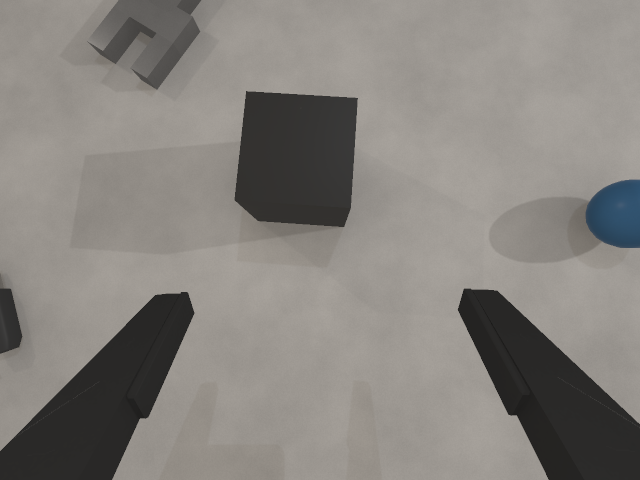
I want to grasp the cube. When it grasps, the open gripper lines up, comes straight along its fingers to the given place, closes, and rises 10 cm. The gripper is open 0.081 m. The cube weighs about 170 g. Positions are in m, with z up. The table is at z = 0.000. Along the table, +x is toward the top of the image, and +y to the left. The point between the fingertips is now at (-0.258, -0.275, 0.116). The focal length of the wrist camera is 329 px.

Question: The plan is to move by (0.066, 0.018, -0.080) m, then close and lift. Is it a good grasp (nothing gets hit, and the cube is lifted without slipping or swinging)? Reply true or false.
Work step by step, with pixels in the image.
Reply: Open fingertips: (221, 175) and (364, 172)
Their height above the table: 0.036 m
Way in: clear.
The fingers overlap it by 0.032 m from their tips.
Width at the pads: 0.059 m
Once gripped, the pads press on it head-on.
Weight: about 170 g
Center of mass: (301, 167)
The pads can hold that.
Answer: true
